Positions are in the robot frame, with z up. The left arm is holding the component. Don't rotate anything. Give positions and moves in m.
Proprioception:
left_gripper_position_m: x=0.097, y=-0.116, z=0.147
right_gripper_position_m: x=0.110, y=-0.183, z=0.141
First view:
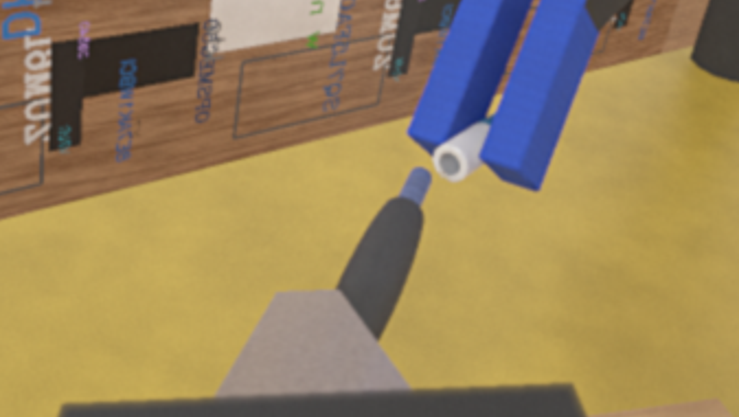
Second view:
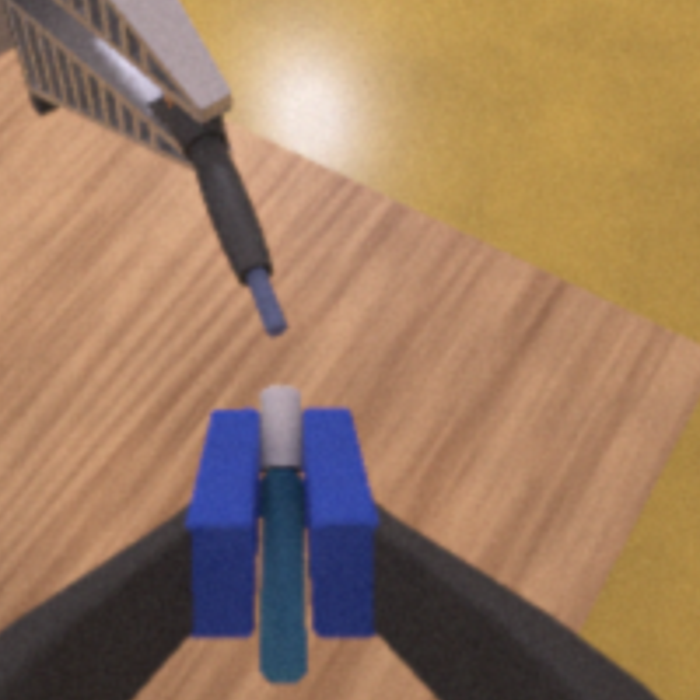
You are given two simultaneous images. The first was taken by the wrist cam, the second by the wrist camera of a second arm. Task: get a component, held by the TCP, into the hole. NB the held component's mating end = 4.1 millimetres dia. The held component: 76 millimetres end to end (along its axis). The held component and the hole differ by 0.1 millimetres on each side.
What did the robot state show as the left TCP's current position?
x=0.097, y=-0.116, z=0.147
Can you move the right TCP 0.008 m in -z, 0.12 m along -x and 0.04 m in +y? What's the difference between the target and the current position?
x=-0.120, y=0.040, z=-0.008
